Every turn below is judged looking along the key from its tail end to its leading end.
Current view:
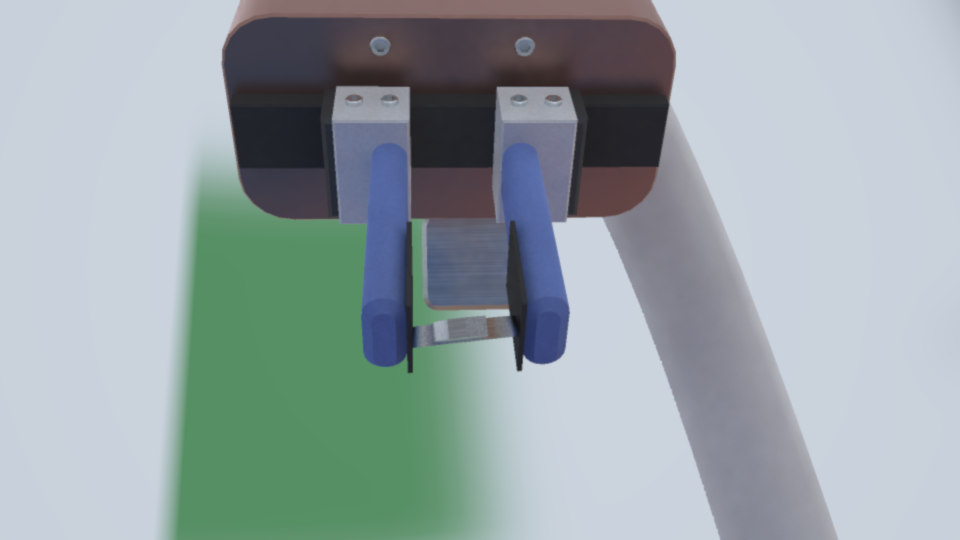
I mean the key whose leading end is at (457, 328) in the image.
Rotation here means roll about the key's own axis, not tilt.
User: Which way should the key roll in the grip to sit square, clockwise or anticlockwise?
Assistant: anticlockwise
